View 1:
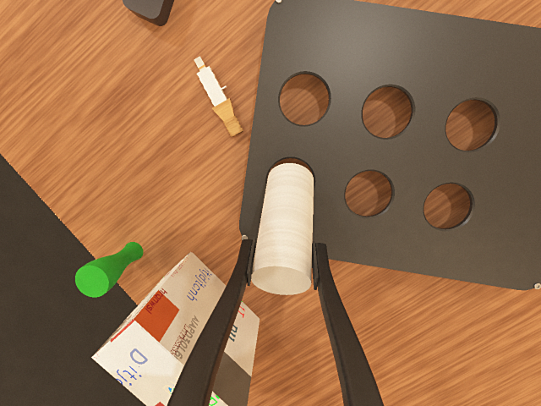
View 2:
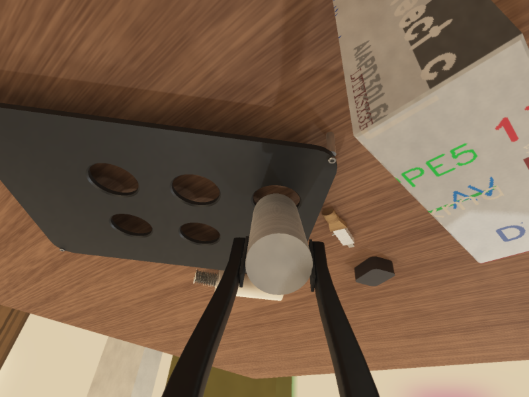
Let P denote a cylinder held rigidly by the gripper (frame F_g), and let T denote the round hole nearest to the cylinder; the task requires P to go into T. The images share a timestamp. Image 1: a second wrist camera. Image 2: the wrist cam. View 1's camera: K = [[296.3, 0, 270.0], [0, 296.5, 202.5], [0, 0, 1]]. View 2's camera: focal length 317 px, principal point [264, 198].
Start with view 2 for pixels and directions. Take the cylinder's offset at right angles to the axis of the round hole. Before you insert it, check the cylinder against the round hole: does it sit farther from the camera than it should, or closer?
Farther
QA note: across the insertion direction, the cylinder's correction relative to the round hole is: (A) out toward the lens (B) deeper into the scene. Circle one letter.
A
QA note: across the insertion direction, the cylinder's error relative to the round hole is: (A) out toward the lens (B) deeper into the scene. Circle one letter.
B
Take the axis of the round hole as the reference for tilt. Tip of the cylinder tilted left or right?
Left
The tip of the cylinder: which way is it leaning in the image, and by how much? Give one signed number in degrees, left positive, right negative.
2.3°
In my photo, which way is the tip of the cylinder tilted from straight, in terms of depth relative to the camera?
Away from the camera
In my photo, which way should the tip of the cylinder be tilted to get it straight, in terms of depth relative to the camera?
Toward the camera
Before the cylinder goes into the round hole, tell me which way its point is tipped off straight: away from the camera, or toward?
Away
